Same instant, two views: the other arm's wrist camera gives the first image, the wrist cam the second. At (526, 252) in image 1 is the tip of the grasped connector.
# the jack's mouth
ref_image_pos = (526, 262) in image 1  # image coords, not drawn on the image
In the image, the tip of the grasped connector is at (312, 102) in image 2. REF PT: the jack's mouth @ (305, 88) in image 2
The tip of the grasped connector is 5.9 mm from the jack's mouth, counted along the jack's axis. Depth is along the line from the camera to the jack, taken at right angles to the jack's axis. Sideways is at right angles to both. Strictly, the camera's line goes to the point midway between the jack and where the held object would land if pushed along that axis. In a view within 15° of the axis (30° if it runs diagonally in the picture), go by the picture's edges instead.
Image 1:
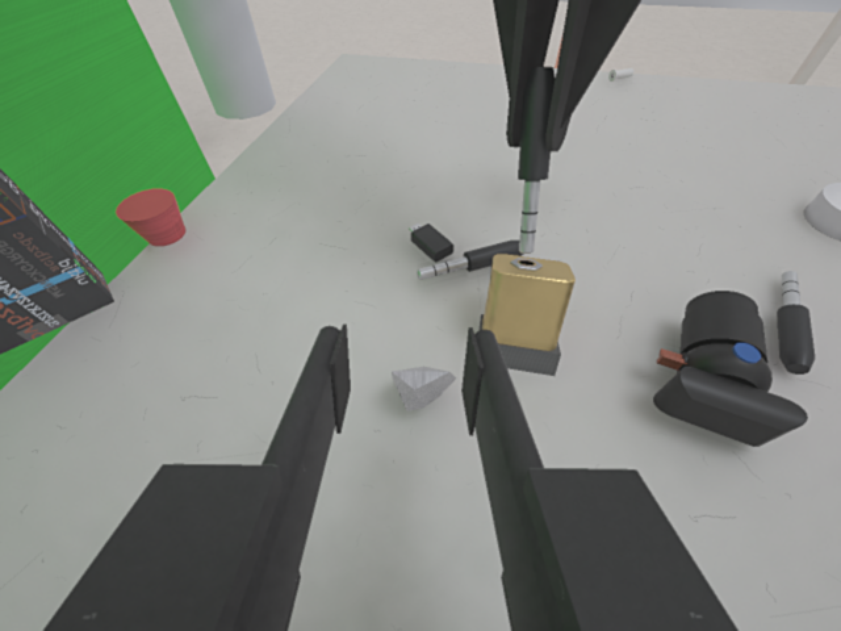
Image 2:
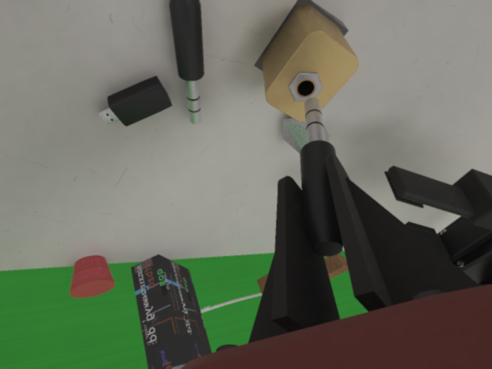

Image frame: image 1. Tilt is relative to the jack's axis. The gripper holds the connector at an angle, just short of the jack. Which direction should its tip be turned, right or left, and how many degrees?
Left, 7 degrees

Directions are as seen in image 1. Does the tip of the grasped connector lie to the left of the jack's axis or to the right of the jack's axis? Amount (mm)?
left, 1.1 mm

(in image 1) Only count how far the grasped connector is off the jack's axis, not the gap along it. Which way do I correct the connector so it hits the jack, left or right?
right

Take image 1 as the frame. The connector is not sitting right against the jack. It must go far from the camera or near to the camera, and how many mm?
Far from the camera, by 3.7 mm.

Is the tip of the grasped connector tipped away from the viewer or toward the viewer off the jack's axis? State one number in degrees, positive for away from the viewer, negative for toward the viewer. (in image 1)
-1
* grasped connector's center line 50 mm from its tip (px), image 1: (537, 122)
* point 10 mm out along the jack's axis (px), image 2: (309, 100)
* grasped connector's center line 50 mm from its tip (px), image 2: (322, 199)
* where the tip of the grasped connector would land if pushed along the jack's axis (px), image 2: (310, 95)
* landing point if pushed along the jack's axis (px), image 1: (523, 265)
